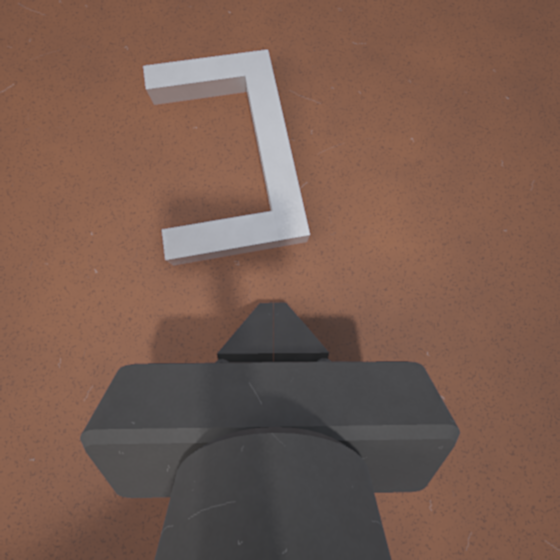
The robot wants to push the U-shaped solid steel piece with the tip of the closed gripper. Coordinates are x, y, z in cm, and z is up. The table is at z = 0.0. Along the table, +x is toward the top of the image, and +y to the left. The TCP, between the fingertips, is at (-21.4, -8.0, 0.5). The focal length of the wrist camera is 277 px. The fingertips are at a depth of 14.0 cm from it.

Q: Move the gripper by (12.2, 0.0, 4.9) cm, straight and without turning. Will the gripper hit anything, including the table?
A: No

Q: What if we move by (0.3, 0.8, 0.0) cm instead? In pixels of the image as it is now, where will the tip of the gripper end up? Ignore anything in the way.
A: (258, 302)
